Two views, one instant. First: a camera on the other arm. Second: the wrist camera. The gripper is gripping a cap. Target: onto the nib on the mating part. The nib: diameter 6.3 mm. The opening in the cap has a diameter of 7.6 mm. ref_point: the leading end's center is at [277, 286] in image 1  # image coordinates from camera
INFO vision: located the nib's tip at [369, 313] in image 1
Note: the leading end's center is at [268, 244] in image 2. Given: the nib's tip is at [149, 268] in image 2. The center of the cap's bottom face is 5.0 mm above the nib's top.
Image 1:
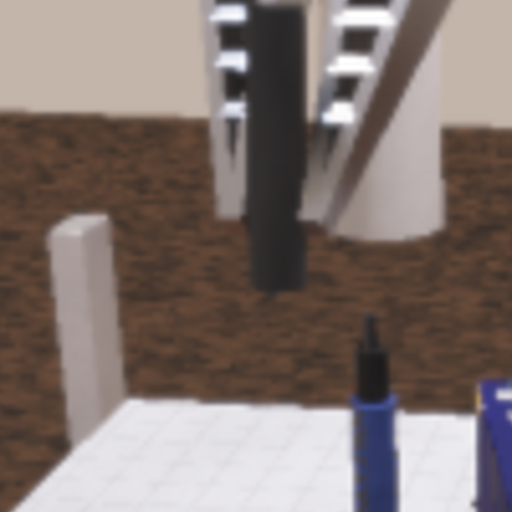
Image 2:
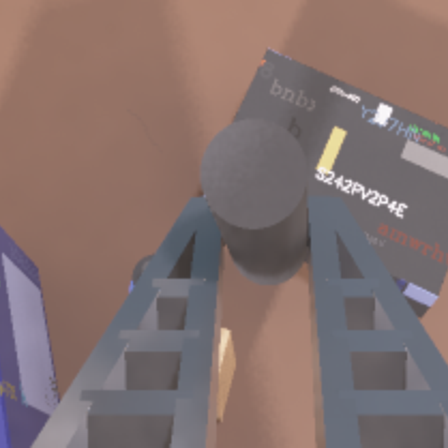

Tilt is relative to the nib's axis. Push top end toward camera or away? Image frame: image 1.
toward
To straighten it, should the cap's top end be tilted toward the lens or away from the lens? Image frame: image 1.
Toward the lens, 2.6 degrees.
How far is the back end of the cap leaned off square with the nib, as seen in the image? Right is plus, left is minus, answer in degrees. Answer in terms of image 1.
2.6°
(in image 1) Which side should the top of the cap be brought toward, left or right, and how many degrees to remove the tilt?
Left, 2.6°
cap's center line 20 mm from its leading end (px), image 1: [276, 169]
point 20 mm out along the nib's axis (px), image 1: [365, 200]
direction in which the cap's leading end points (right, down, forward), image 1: [-0.05, 0.96, 0.27]
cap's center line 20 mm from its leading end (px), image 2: [263, 219]
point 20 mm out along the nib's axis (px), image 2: [135, 236]
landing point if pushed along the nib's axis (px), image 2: [268, 251]
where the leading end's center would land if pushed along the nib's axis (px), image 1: [278, 314]
